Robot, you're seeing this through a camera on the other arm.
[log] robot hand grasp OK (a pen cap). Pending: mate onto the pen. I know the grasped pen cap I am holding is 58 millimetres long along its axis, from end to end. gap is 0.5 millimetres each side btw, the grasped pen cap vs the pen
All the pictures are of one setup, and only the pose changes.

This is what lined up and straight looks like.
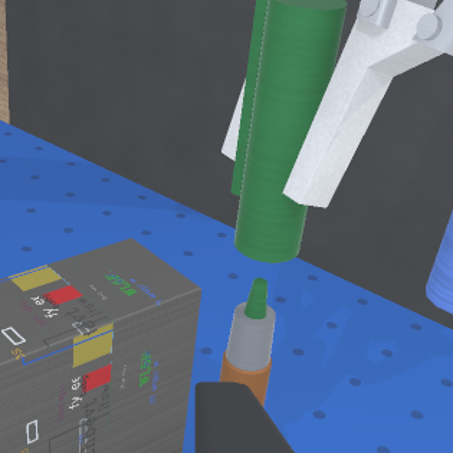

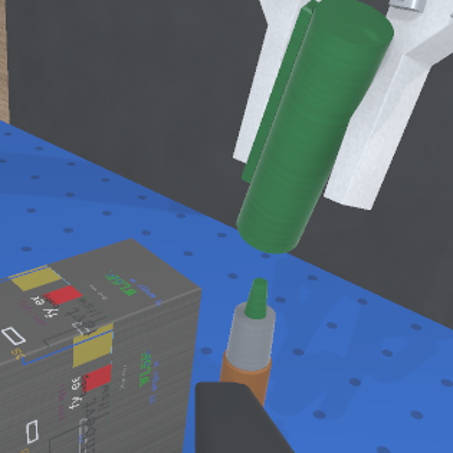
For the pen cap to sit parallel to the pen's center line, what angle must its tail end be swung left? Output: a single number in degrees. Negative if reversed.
10
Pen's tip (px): [260, 281]
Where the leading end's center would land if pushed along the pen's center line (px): [260, 273]
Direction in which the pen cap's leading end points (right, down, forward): [-0.21, 0.61, 0.76]

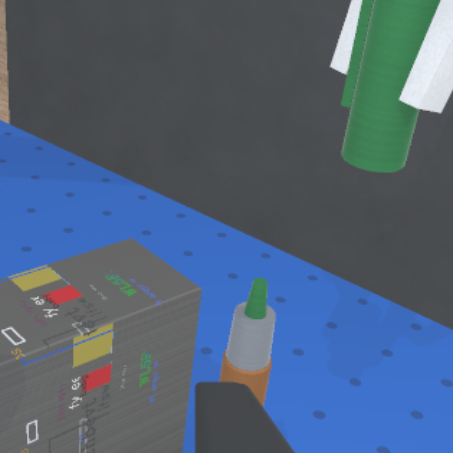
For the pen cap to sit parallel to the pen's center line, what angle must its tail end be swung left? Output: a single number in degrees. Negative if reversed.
0
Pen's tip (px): [260, 281]
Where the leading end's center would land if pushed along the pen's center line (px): [350, 253]
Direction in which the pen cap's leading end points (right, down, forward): [-0.09, 0.82, 0.57]

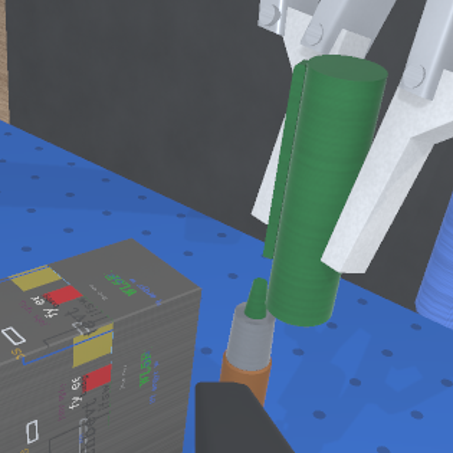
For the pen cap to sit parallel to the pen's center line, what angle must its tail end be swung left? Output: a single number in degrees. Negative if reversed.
0
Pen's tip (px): [260, 281]
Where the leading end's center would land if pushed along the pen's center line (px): [298, 310]
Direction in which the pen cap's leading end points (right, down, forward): [-0.09, 0.82, 0.57]

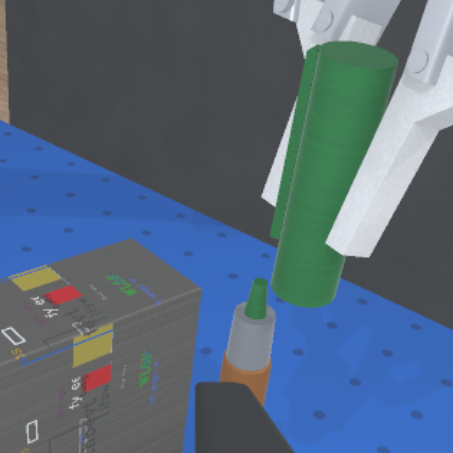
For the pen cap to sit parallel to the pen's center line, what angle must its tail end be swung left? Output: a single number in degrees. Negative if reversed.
2
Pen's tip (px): [260, 281]
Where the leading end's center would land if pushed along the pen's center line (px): [301, 296]
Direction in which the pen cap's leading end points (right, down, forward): [-0.11, 0.80, 0.60]

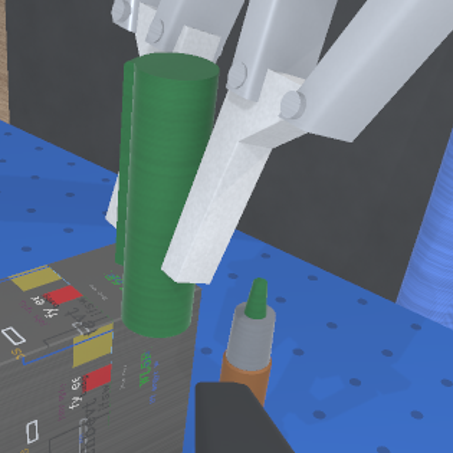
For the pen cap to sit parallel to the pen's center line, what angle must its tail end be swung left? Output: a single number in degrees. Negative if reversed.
0
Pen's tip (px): [260, 281]
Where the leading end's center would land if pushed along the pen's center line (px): [156, 320]
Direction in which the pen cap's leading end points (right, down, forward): [-0.09, 0.82, 0.57]

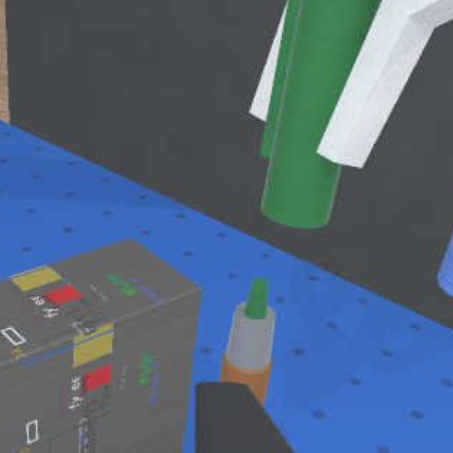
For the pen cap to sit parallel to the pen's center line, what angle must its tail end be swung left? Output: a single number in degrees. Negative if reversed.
1
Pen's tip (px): [260, 281]
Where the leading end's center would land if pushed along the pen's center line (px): [280, 289]
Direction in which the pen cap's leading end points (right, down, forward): [-0.13, 0.85, 0.51]

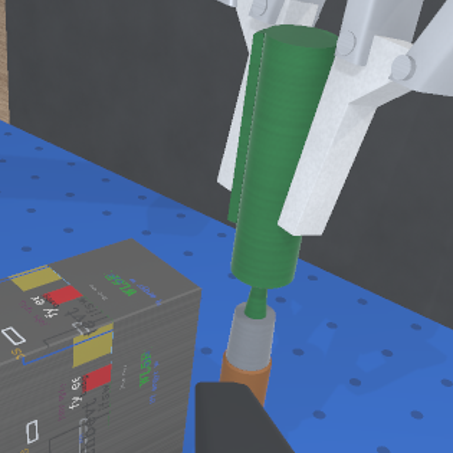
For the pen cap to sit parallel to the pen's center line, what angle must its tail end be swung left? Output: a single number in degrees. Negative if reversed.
0
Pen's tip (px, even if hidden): [260, 281]
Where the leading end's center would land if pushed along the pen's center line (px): [260, 280]
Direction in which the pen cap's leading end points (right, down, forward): [-0.10, 0.82, 0.57]
